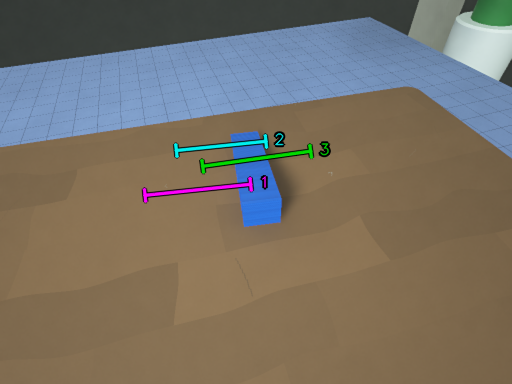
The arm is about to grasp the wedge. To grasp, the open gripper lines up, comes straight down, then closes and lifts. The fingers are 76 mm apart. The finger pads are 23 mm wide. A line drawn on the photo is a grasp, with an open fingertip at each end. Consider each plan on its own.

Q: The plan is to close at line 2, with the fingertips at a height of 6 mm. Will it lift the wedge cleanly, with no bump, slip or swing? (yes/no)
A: no

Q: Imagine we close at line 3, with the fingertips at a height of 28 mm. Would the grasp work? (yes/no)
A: no

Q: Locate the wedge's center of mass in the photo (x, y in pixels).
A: [254, 177]
